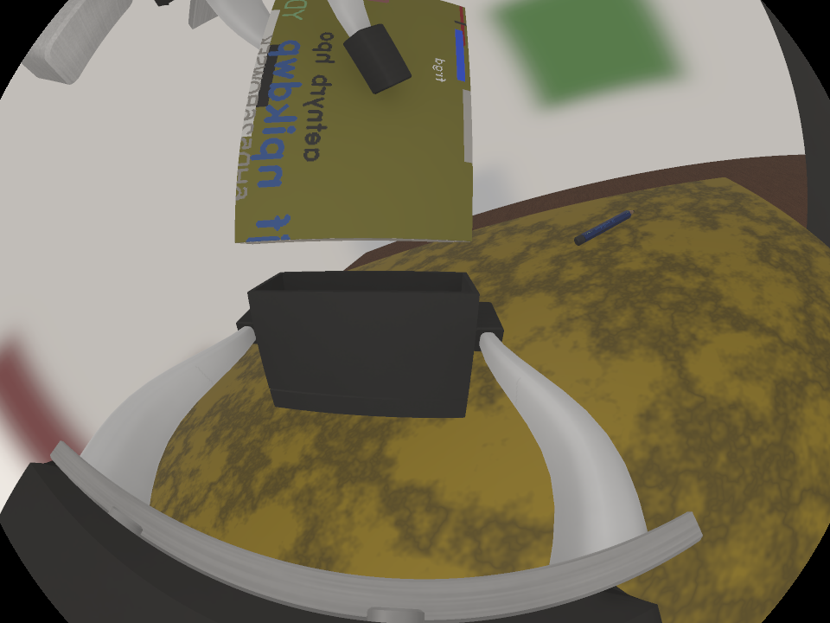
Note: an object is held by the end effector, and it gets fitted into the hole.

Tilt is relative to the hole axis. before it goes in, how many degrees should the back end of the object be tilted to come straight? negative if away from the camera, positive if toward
+9°
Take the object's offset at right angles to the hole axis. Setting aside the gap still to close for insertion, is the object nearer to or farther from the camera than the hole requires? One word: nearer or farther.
nearer
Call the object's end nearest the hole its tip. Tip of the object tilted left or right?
Left
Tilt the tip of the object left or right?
Right
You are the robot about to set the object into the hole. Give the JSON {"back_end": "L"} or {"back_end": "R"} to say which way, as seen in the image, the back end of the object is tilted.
{"back_end": "R"}
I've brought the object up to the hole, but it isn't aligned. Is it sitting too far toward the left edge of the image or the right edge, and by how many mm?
The left edge, 1.7 mm
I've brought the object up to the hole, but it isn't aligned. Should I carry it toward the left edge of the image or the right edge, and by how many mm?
The right edge, 1.7 mm
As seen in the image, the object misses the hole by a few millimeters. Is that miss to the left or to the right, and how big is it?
To the left, 1.7 mm
